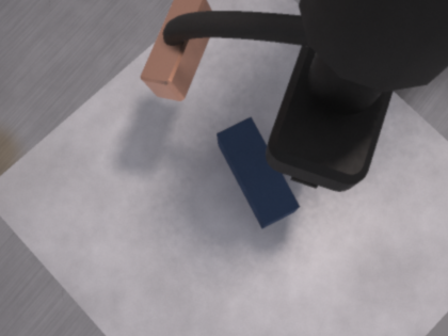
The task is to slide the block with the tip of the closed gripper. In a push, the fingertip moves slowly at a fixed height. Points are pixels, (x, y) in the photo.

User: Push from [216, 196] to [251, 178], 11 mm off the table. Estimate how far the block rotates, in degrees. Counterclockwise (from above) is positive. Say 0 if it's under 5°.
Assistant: 0
